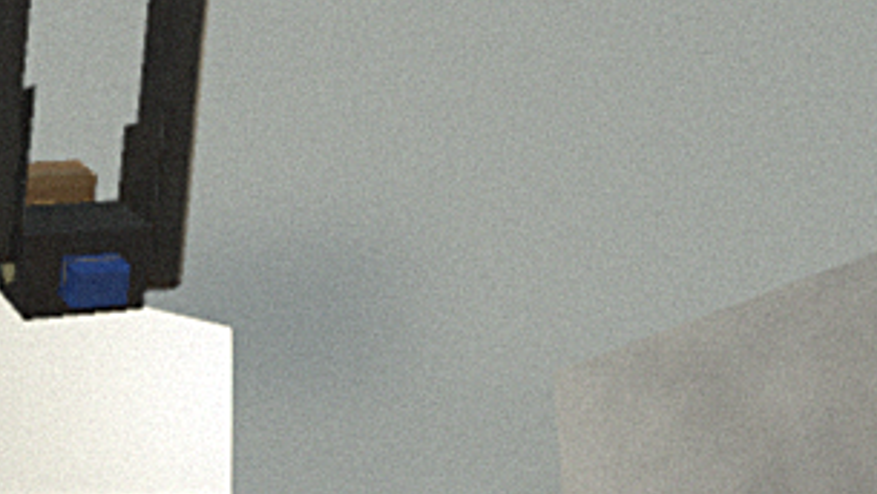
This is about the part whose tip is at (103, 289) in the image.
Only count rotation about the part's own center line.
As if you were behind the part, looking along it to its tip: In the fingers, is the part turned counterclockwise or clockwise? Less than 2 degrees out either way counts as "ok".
clockwise
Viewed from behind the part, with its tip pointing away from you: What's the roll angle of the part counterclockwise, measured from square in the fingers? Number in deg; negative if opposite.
-14
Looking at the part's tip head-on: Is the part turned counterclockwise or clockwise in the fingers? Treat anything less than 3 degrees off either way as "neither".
counterclockwise
